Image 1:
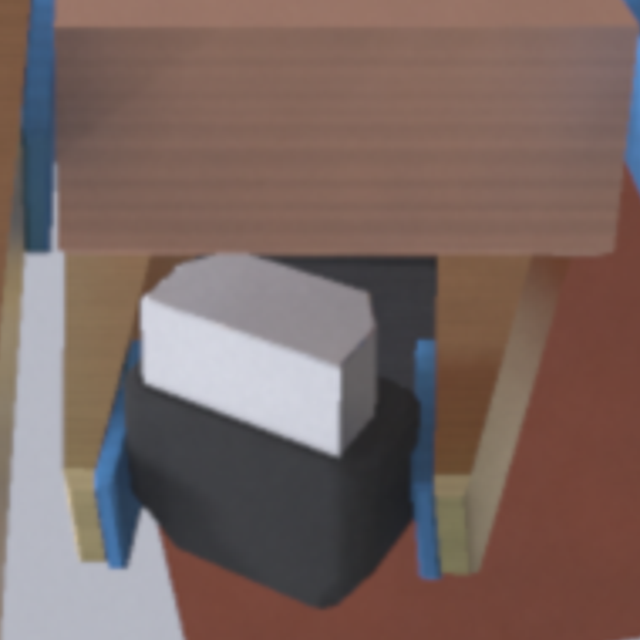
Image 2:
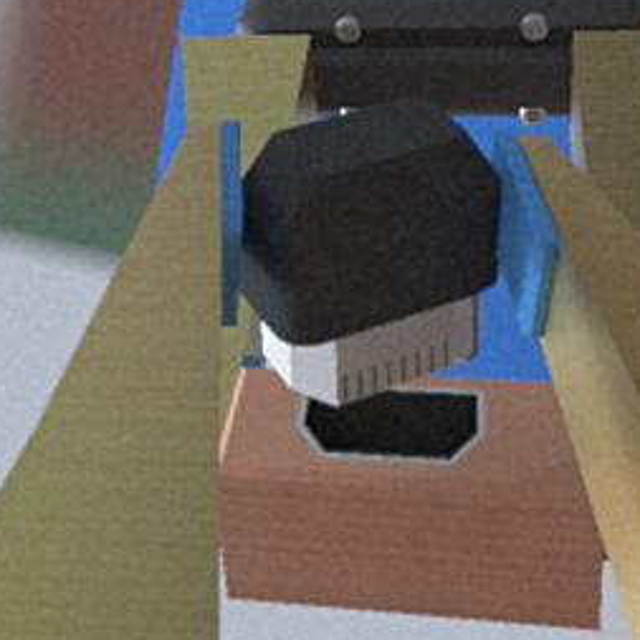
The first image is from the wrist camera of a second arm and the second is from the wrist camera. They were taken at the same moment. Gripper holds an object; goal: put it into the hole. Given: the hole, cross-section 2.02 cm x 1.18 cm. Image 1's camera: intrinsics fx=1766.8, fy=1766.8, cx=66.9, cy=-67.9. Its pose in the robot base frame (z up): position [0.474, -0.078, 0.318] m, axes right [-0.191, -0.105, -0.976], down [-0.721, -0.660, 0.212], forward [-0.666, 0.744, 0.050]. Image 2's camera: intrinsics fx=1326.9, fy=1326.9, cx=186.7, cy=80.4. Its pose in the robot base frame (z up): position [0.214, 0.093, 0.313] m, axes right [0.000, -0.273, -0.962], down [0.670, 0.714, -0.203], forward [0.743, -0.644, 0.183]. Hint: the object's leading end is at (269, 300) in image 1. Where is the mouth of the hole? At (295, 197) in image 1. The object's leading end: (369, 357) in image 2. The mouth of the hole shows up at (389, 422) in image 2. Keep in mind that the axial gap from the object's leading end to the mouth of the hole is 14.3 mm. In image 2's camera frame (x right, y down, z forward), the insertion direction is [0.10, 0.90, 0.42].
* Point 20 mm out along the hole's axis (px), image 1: (287, 397)
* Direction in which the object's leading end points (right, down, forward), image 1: [-0.05, -0.93, -0.37]
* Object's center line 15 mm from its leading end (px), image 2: (367, 240)
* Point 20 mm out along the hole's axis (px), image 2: (382, 279)
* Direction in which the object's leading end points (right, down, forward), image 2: [0.07, 0.90, 0.44]
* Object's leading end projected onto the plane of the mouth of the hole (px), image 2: (375, 460)
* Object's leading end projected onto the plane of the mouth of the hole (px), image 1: (274, 158)
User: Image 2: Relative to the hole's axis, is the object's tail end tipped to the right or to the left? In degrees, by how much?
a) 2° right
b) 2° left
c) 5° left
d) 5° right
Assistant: a
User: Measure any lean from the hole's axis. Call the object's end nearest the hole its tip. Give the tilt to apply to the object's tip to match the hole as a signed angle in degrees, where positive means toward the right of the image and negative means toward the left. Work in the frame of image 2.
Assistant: +2°
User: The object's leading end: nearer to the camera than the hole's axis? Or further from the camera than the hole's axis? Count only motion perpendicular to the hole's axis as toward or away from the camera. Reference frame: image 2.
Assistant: Nearer
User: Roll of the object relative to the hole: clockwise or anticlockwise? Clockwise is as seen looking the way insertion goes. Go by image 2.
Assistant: Anticlockwise
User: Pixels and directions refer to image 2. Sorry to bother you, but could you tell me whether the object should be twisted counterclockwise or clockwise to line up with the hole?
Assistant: Clockwise
